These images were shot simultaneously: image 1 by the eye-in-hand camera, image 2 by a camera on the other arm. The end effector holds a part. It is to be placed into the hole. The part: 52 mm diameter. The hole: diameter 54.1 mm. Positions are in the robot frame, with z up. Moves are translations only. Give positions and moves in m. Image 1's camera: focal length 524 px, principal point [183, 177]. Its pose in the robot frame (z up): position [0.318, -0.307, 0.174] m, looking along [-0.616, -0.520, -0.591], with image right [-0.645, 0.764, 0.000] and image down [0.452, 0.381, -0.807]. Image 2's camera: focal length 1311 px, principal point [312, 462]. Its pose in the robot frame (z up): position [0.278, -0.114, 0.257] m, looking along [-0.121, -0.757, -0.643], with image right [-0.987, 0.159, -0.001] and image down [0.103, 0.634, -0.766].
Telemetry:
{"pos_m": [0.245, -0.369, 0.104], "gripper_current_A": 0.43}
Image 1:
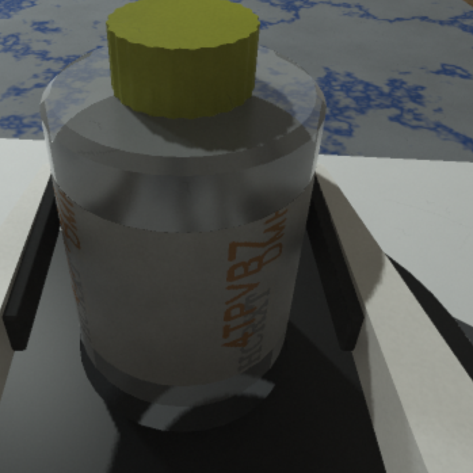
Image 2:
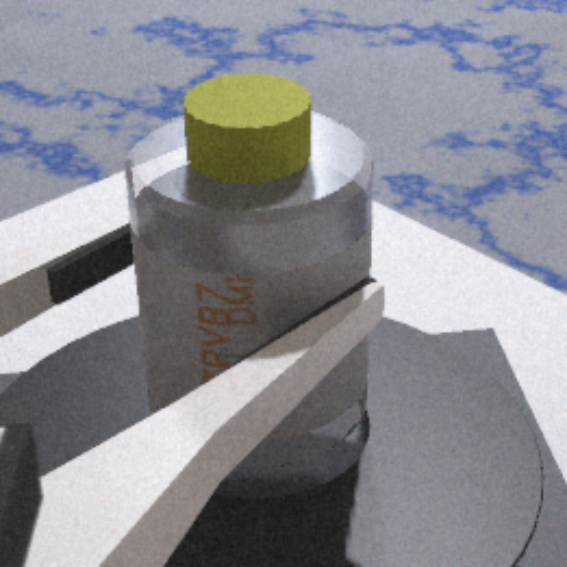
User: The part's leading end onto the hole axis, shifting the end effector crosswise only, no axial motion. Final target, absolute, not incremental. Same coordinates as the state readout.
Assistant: [0.245, -0.369, 0.104]
